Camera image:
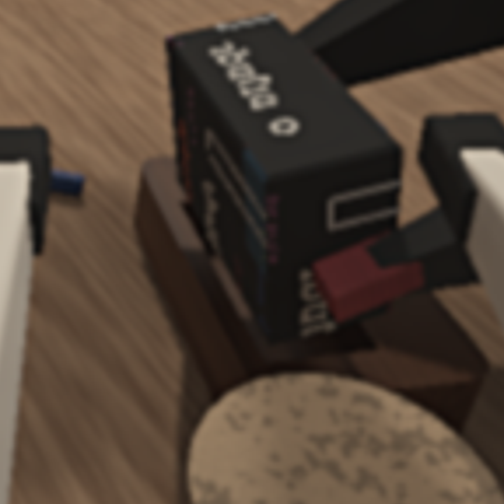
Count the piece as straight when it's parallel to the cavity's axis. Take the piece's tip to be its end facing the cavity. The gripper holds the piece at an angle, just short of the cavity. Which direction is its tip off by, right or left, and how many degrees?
Right, 11 degrees
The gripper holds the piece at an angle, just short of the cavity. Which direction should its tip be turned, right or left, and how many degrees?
Left, 11 degrees
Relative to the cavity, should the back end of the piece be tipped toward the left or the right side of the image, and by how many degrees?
Toward the right side, 11 degrees
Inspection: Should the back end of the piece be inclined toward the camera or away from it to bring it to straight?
The back end should be inclined 7° away from the camera.
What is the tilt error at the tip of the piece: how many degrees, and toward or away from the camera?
7° away from the camera
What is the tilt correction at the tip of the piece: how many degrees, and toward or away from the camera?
7° toward the camera
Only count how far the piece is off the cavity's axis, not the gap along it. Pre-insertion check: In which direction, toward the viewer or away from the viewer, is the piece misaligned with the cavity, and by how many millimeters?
Toward the viewer, 9.1 mm
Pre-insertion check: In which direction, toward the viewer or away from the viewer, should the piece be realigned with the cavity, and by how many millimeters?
Away from the viewer, 9.1 mm
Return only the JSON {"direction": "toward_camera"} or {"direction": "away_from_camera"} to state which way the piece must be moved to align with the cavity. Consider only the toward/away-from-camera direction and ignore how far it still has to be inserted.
{"direction": "away_from_camera"}
